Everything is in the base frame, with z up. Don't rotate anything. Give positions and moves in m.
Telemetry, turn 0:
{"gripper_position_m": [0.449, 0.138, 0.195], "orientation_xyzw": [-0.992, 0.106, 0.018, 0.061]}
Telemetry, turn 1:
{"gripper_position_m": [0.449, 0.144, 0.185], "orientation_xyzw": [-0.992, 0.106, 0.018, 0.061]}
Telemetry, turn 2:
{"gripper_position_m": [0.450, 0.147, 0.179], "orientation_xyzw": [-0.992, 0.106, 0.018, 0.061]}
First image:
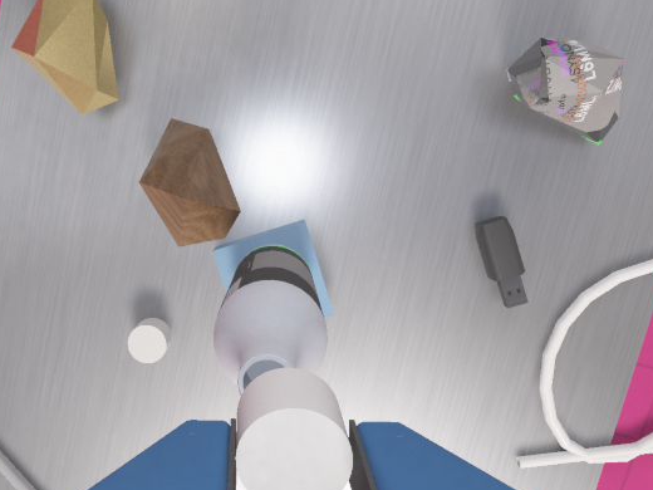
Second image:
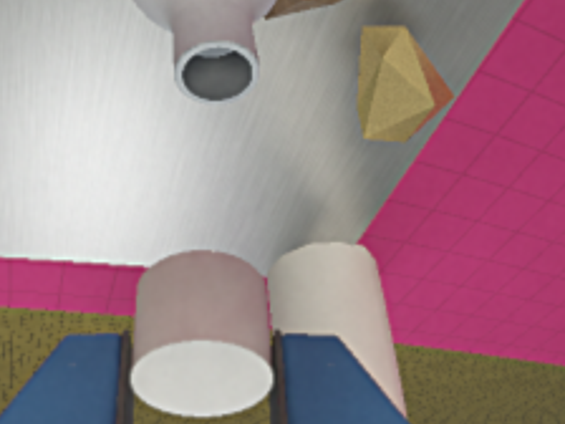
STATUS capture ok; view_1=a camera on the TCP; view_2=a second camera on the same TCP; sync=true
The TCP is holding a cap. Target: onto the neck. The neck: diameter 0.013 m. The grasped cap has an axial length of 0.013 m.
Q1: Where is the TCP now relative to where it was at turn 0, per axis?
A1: [0.001, 0.009, -0.016]
